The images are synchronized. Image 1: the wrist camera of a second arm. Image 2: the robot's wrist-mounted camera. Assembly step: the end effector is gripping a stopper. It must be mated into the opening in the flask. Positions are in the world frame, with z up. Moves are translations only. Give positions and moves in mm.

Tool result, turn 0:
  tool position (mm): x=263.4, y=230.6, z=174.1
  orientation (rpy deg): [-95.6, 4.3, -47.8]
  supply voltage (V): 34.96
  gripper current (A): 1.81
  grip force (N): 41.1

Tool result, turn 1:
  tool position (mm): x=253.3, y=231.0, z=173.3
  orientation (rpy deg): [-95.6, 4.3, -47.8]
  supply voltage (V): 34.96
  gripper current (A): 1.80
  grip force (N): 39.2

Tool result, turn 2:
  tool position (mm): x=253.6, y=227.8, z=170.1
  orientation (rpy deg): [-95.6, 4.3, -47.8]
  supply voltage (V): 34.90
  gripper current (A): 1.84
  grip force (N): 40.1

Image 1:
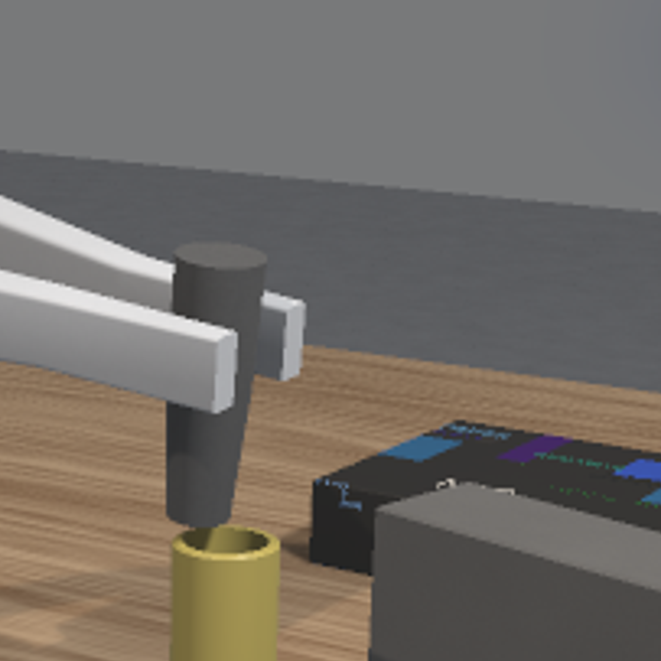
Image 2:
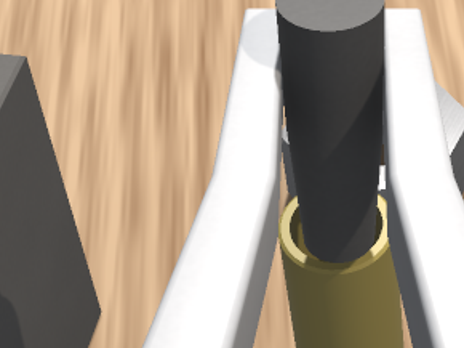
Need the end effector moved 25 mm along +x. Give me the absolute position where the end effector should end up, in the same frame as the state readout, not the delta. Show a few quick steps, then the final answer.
Now at x=253.6, y=227.8, z=170.1
Move by x=25.0, y=0.0, z=0.0
x: 253.6 + 25.0 = 278.6
y: 227.8 + 0.0 = 227.8
z: 170.1 + 0.0 = 170.1
Answer: x=278.6, y=227.8, z=170.1

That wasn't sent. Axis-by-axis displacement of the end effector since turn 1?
x=0.3, y=-3.2, z=-3.2
